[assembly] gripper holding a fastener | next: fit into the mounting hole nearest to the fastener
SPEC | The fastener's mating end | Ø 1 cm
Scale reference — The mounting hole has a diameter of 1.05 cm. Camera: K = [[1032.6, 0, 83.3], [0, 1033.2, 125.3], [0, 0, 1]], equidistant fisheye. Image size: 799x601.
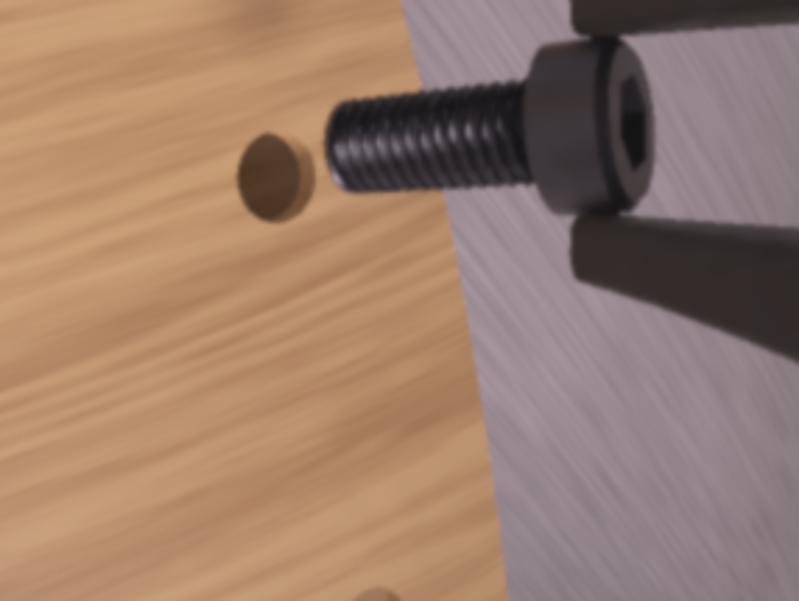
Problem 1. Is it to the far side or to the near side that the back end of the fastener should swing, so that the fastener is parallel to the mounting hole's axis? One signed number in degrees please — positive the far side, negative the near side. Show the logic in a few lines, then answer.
If it were straight, the fastener would be seen about 35° from end-on
It's seen about 57° from end-on
Its back end leans 57 - 35 = 22° to the far side, so its tip points to the near side
=> -22

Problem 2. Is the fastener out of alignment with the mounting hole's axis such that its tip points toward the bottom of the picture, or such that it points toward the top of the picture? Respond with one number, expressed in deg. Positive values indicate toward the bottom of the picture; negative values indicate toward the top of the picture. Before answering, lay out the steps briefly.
Tip at (348, 147)
30 mm back along its center line: (631, 123)
If it were straight, that would be at (565, 142)
The difference has a component of 22.2 px toward the top of the picture
At about 12.3 px/mm, that's 22.2 / 12.3 = 1.8 mm
Its back end leans asin(1.8 / 30) = 3° that way, so its tip points toward the bottom of the picture
=> 3

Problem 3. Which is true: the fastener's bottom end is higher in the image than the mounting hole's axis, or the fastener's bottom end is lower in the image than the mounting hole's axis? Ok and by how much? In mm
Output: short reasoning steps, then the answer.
Tip at (348, 147), mounting hole at (277, 177)
Gap along the axis ≈ 14.0 mm
Pushed straight in, it lands at (277, 148)
Its miss has a component of 28.8 px toward the top of the picture
Scale that way ≈ 8.87 px/mm
Offset = 28.8 / 8.87 = 3.2 mm
=> 3.2 mm higher

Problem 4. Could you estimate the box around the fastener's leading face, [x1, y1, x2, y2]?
[321, 100, 373, 194]

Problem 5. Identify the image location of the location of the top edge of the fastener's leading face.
(346, 99)

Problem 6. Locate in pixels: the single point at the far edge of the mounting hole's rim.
(315, 177)

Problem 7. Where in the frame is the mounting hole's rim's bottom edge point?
(276, 223)

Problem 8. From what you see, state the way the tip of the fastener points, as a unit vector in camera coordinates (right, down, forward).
[-0.67, 0.08, 0.74]

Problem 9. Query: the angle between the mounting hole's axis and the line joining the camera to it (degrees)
31

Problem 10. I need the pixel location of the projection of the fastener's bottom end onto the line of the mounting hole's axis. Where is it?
(348, 179)

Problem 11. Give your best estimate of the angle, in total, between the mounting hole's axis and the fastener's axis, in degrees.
22
